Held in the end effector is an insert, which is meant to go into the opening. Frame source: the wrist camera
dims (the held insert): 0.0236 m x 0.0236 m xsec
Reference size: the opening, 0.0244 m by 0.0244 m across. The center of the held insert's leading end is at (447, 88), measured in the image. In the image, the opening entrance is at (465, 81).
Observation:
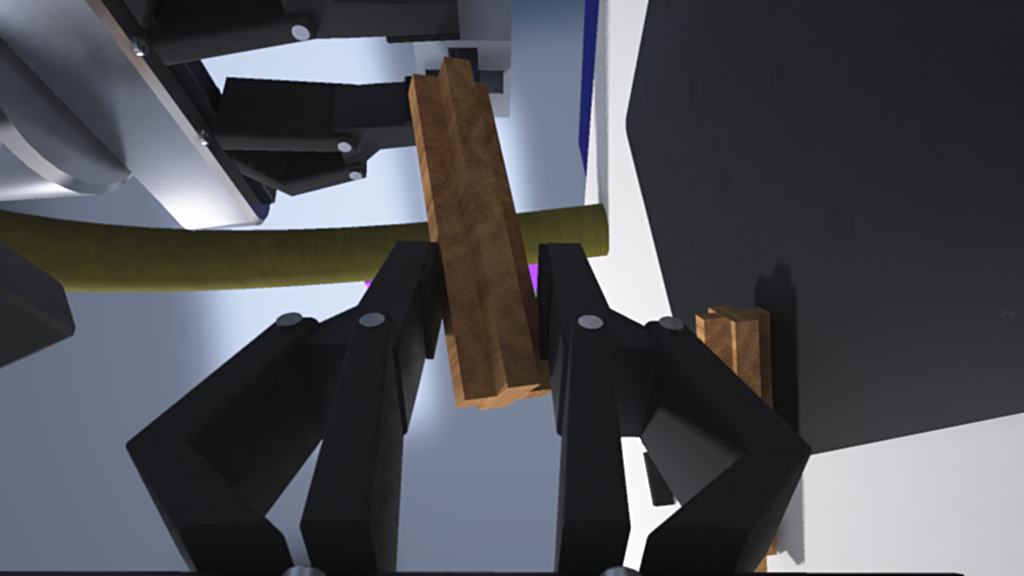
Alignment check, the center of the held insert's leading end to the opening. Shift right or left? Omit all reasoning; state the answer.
right

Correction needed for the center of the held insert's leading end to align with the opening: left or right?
right

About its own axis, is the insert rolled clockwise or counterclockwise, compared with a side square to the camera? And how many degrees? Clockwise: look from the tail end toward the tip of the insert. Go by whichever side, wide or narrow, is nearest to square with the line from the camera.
22° clockwise

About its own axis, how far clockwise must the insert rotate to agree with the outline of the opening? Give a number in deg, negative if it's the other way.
-19

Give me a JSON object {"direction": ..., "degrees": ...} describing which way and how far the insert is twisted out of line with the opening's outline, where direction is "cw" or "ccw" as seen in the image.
{"direction": "cw", "degrees": 19}

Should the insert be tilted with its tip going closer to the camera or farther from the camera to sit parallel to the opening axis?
farther

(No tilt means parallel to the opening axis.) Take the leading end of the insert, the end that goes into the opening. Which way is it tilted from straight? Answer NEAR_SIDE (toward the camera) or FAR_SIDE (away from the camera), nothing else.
NEAR_SIDE

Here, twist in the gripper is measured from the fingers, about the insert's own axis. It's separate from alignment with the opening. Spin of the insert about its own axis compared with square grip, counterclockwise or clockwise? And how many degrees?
19° clockwise
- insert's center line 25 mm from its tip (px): (459, 152)
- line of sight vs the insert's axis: 45°
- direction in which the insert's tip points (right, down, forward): [-0.19, -0.91, 0.37]
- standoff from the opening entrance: 3 mm
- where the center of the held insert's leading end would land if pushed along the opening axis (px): (448, 82)
